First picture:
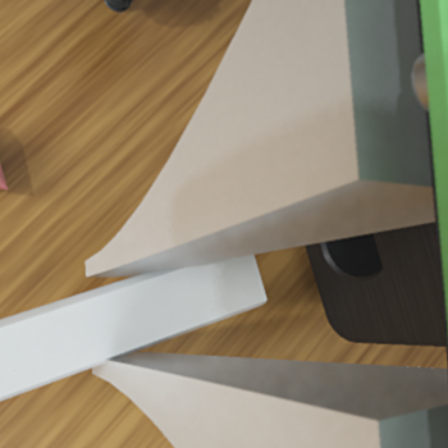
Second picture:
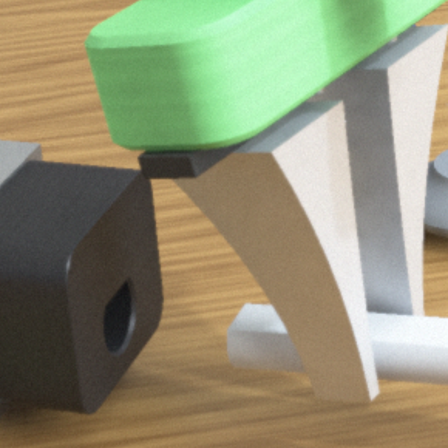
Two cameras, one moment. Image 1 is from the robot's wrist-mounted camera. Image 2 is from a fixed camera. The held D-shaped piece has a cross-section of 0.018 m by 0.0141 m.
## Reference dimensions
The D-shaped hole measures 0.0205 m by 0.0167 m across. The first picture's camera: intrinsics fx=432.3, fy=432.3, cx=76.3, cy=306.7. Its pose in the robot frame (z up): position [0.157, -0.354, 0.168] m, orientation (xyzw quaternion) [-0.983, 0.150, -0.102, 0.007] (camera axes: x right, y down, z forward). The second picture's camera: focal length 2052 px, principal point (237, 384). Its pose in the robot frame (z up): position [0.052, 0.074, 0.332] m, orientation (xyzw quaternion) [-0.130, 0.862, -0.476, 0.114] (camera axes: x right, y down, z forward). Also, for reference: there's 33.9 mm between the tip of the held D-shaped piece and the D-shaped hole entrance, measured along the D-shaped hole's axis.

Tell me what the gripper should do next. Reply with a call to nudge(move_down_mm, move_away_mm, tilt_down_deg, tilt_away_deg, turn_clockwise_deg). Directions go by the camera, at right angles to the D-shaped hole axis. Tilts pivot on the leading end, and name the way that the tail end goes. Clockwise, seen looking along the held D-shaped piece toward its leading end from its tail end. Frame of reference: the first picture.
nudge(0.7, -1.1, -1, 2, -2)
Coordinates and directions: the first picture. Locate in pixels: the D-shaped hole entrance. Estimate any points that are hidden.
(351, 243)
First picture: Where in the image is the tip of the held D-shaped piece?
(247, 275)
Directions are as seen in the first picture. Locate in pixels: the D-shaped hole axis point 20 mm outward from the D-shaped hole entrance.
(293, 262)
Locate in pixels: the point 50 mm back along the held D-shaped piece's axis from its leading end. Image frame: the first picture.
(77, 333)
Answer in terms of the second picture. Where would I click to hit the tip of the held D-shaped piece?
(238, 333)
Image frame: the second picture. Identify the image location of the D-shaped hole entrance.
(120, 315)
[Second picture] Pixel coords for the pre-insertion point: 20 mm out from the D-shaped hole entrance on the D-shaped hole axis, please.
(189, 322)
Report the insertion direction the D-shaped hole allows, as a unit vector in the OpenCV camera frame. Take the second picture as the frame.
[-0.94, -0.12, 0.32]
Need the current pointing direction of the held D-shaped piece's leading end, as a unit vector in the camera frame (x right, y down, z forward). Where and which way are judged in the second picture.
[-0.94, -0.08, 0.32]
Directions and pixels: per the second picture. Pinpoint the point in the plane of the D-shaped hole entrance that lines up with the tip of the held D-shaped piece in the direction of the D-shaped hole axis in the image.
(119, 320)
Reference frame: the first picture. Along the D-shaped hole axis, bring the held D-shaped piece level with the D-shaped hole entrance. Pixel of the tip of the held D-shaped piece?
(348, 242)
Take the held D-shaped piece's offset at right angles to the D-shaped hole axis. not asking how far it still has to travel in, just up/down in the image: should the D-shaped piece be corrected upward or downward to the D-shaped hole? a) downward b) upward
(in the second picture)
b
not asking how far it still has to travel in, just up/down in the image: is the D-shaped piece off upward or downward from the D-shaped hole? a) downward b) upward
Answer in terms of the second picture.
a
